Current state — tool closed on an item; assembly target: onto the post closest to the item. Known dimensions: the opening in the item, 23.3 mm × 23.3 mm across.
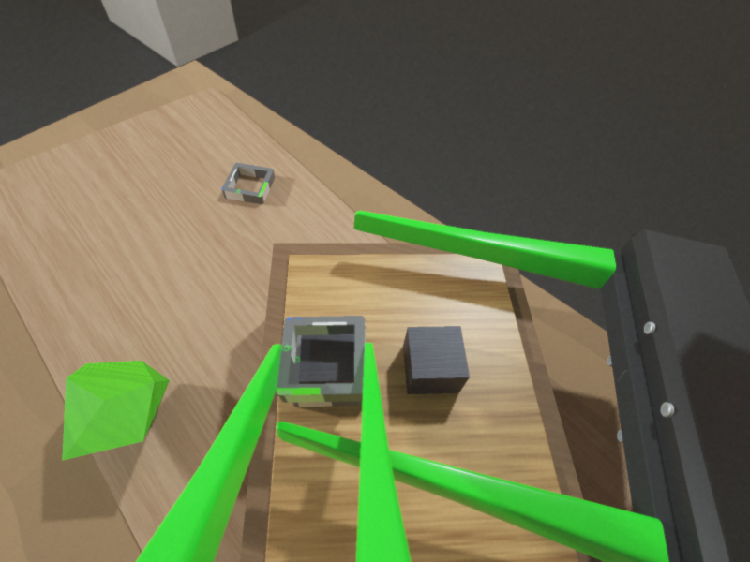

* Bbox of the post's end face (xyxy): [298, 327, 358, 381]
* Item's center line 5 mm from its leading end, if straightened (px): x=324, y=357
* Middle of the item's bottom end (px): x=325, y=362

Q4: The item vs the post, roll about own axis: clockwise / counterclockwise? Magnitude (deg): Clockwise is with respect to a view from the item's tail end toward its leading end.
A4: 2 degrees clockwise

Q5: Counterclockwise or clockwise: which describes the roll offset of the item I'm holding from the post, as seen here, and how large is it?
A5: Clockwise, 2°.
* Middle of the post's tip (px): x=329, y=353

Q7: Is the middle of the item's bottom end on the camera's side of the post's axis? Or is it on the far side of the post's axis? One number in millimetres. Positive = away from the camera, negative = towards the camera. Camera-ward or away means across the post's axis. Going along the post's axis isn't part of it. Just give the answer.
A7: -5.6
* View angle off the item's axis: 24 degrees

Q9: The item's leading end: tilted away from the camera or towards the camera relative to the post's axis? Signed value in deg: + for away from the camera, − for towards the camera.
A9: -1
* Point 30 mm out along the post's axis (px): x=325, y=317
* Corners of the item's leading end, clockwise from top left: x=289, y=327, x=365, y=325, x=365, y=401, x=280, y=402
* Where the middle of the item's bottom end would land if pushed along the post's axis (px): x=325, y=367

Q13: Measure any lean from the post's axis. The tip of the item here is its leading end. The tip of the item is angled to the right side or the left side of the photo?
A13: It is angled to the right side.

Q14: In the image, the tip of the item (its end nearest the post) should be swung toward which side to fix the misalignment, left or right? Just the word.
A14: left
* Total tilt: 4 degrees
